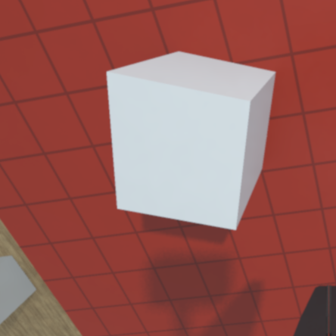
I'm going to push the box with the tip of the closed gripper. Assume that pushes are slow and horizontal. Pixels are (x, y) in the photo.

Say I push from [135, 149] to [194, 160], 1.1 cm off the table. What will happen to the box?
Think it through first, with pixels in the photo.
In the photo, it goes mostly right.
The center of mass is at [204, 133]. Projected to the push's height, it's at [219, 118].
The push's line passes below the center of mass.
Pushing right, below the center of mass, turns it counterclockwise.
Answer: It slides, and turns counterclockwise by about 30° (seen from above).
